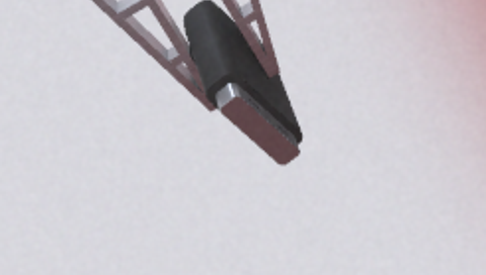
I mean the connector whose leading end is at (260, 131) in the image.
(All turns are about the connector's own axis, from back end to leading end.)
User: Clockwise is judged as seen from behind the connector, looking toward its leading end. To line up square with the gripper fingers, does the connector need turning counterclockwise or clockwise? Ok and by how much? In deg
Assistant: Counterclockwise, 11°
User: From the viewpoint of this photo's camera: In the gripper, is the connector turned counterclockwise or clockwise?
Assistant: Counterclockwise
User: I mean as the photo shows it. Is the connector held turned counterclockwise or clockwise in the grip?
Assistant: Counterclockwise
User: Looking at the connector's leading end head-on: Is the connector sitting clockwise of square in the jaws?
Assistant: No
